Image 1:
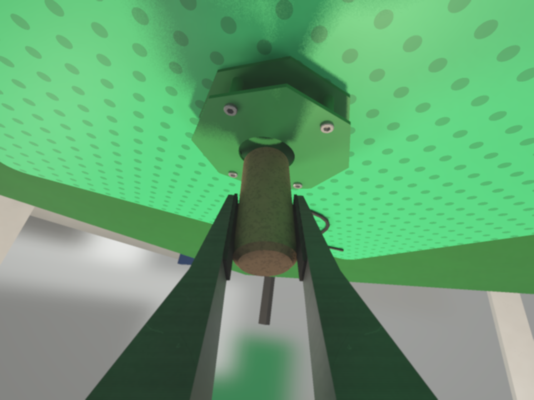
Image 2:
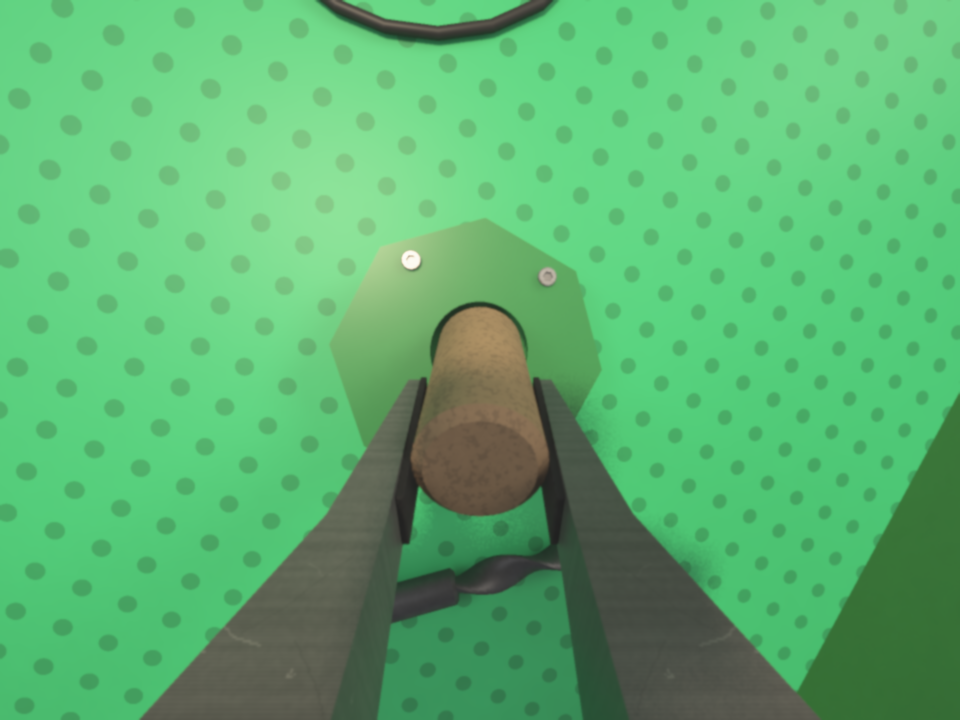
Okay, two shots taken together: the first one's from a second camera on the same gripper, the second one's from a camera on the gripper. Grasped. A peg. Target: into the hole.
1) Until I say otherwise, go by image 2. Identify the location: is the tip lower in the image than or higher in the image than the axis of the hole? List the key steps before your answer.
Tip at x=480, y=344, hole at x=479, y=351
Gap along the axis ≈ 3.3 mm
Pushed straight in, it lands at x=478, y=343
Its miss has a component of 7.6 px toward the top of the picture
Scale that way ≈ 3.47 px/mm
Offset = 7.6 / 3.47 = 2.2 mm
=> Higher
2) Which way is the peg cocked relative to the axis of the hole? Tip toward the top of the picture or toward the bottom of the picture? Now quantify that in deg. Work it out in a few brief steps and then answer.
Tip at x=480, y=344
50 mm back along its center line: x=480, y=451
If it were straight, that would be at x=517, y=360
The difference has a component of 93.1 px toward the bottom of the picture
At about 5.89 px/mm, that's 93.1 / 5.89 = 15.8 mm
Its rear end leans asin(15.8 / 50) = 18° that way, so its tip points toward the top of the picture
=> Up, 18°
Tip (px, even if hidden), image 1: x=266, y=163
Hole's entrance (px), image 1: x=266, y=155
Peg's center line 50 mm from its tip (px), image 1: x=265, y=250
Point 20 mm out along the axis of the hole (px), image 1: x=260, y=190
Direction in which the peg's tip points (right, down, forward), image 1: [0.00, -0.73, 0.68]
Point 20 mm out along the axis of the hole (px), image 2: x=489, y=356
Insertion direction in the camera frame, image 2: [-0.12, -0.09, 0.99]
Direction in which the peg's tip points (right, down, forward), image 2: [0.00, -0.40, 0.92]
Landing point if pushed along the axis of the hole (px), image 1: x=266, y=158
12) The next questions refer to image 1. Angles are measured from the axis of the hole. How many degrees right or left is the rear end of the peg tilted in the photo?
5° right.
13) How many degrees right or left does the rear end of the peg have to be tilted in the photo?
5° left.
